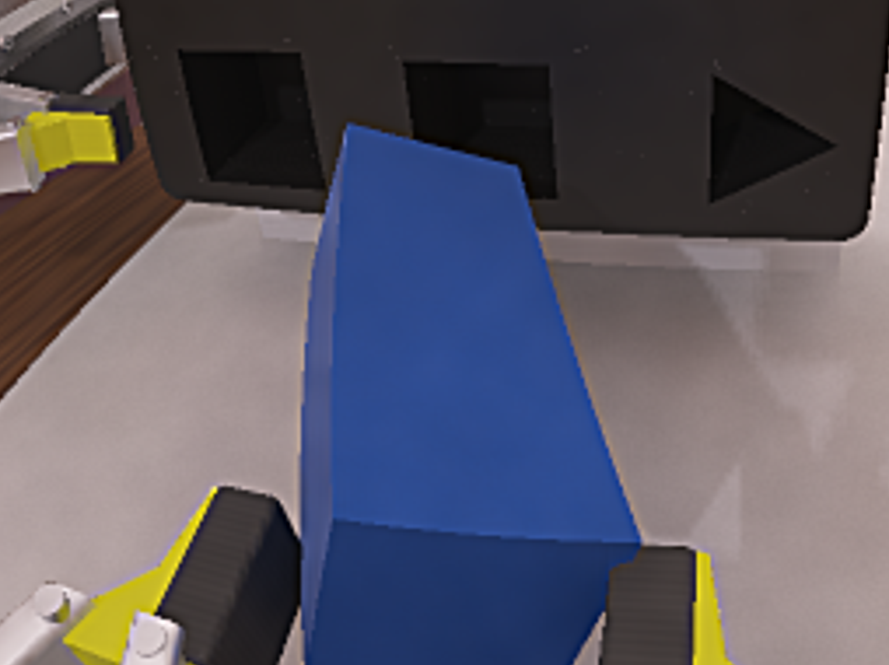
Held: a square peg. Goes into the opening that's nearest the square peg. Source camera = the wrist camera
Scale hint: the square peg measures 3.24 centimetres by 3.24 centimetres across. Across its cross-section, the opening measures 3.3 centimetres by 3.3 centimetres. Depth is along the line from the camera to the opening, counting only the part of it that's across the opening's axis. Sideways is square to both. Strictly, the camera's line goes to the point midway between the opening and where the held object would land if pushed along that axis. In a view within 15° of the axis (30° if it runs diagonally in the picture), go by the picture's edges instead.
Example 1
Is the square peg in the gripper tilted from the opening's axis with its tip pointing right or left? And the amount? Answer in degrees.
left, 17°
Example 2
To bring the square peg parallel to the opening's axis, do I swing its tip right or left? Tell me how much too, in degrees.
right, 17°
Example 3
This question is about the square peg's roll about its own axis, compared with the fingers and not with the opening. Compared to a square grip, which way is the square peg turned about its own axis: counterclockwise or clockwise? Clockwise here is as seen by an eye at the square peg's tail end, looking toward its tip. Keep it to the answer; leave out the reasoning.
clockwise
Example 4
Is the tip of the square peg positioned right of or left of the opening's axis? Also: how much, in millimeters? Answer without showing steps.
left, 3 mm
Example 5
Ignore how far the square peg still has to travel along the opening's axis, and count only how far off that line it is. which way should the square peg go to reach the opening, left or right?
right
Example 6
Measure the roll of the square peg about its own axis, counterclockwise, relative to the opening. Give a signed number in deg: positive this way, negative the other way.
-24
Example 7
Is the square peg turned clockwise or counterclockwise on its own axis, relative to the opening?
clockwise
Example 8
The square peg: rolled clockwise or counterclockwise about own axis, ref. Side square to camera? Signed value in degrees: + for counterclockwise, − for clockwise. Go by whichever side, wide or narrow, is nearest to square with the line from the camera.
-18
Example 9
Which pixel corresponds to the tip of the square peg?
(411, 220)
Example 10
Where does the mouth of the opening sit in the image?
(480, 132)
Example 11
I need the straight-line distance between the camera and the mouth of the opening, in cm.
19.0 cm
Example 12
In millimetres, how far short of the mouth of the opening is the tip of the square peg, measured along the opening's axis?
36 mm
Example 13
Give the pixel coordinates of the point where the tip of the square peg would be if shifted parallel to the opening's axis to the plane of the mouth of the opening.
(463, 131)
